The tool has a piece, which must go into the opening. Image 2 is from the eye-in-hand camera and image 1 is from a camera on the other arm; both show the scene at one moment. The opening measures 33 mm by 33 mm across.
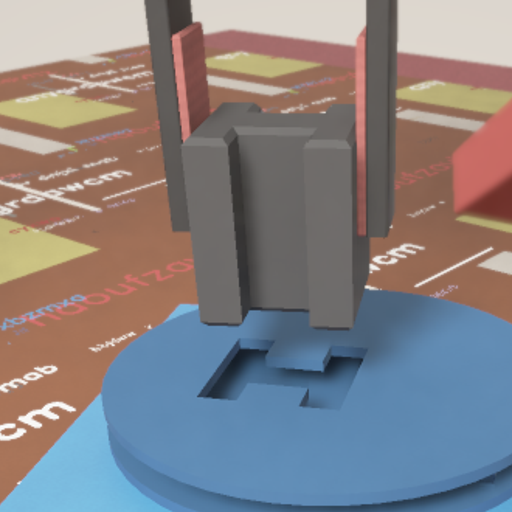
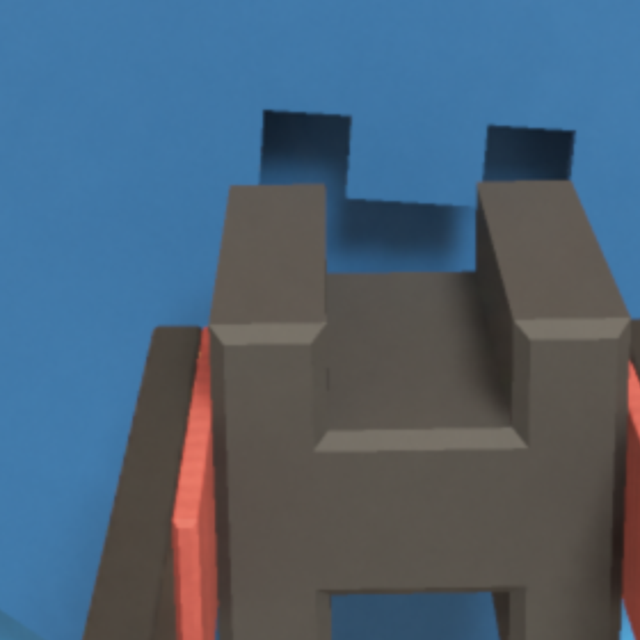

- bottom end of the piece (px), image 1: (289, 301)
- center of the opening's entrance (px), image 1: (286, 371)
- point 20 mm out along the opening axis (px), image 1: (282, 287)
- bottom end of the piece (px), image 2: (400, 336)
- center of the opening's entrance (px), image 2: (407, 267)
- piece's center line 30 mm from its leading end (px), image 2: (416, 477)
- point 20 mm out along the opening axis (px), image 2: (415, 339)
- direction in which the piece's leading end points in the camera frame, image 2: [-0.01, -0.26, 0.96]
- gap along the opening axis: 16.5 mm
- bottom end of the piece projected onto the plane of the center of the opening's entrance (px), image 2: (395, 277)
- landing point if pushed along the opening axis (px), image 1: (292, 369)
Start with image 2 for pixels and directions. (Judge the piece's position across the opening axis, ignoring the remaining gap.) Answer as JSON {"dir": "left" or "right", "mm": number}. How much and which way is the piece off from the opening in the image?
{"dir": "left", "mm": 1.4}
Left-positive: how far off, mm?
1.4 mm
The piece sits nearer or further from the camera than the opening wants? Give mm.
Further, 1.0 mm.
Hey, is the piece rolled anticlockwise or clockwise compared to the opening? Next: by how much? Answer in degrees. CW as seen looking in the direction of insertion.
anticlockwise, 5°
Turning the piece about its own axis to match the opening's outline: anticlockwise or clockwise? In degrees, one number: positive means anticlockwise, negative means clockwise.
-5
